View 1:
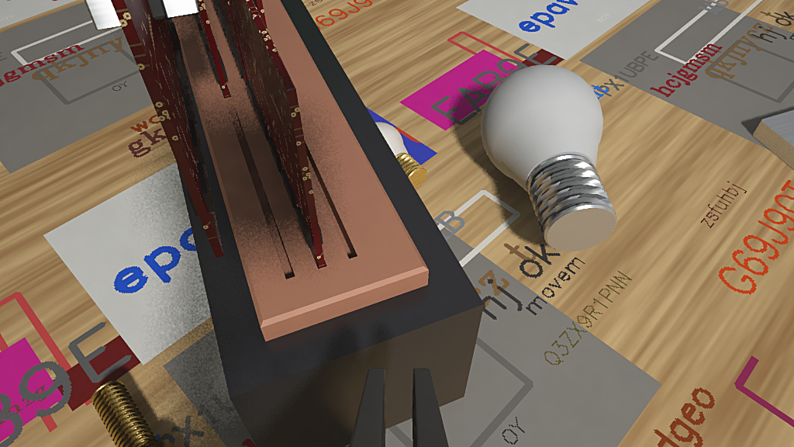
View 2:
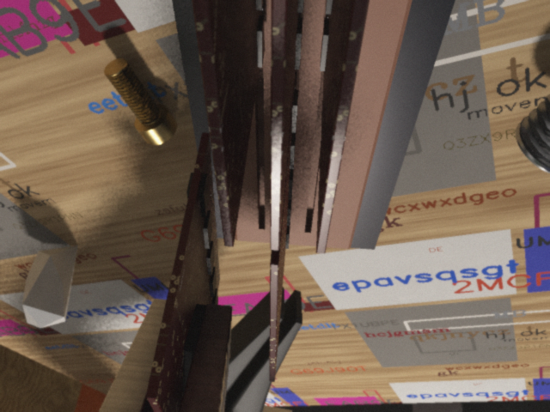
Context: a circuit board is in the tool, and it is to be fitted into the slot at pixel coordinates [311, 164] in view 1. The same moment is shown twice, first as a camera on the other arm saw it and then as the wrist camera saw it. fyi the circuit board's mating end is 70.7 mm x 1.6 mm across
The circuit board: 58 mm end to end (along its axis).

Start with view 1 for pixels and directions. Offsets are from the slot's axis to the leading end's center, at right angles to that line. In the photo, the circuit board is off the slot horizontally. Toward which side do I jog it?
The right side
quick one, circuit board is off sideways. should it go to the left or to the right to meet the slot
to the right
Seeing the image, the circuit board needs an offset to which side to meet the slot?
The right
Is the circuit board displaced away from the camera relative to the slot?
No
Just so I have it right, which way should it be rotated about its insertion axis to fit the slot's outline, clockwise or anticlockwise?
Anticlockwise
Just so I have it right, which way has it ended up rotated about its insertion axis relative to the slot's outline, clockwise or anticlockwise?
Clockwise
